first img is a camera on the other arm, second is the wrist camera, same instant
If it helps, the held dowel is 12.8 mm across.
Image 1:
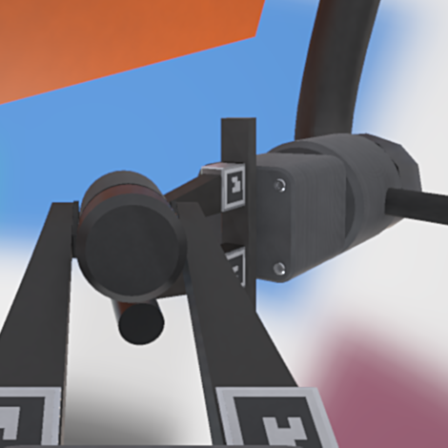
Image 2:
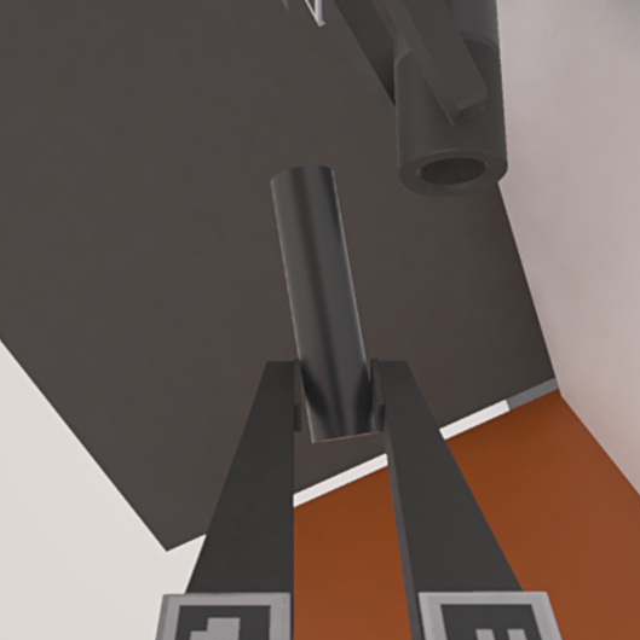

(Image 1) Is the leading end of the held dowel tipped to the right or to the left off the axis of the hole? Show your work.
Leading end at (141, 324)
10 mm back along its center line: (135, 307)
If it were straight, that would be at (138, 311)
The difference has a component of 2.2 px to the left
At about 3.52 px/mm, that's 2.2 / 3.52 = 0.6 mm
Its rear end leans asin(0.6 / 10) = 3° that way, so its leading end points to the right
So: Right
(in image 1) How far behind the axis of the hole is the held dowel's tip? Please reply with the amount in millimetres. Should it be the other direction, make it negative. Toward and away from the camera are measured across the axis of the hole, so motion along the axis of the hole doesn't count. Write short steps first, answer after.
Image 1: leading end at (141, 324), hole at (123, 212)
Image 2: leading end at (301, 177), hole at (452, 175)
Let g be the gap along the axis, d the offset away from image 1's camera, and s the offset to the right in image 1
s ≈ -1.4 mm
In image 1 it looks -30.3 mm out along the axis: 0.19 g - 0.98 d - 0.02 s = -30.3
In image 2 it looks -2.2 mm out along the axis: 0.91 g - 0.16 d - 0.39 s = -2.2
Solving: g = 2.5 mm, d = 31.4 mm
So: 31.4
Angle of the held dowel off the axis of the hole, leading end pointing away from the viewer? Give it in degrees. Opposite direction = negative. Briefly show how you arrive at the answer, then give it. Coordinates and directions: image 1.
Leading end at (141, 324)
10 mm back along its center line: (135, 307)
If it were straight, that would be at (138, 311)
The difference has a component of 5.6 px toward the viewer
At about 3.39 px/mm, that's 5.6 / 3.39 = 1.7 mm
Its rear end leans asin(1.7 / 10) = 10° that way, so its leading end points away from the viewer
So: 10
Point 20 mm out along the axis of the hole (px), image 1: (120, 200)
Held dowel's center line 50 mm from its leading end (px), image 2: (342, 423)
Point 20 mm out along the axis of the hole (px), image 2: (457, 266)
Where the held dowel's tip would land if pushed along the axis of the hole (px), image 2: (301, 166)
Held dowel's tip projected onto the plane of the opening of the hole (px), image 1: (142, 327)
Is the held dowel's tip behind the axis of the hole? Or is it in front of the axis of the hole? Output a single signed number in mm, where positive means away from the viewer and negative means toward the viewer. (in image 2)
-7.5
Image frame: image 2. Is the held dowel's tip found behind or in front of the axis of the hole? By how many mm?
In front, 7.5 mm
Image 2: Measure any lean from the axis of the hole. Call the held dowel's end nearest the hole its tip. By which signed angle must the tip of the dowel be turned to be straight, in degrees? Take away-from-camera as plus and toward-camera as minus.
+6°
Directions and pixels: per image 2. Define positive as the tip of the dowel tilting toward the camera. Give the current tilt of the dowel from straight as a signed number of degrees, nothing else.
6
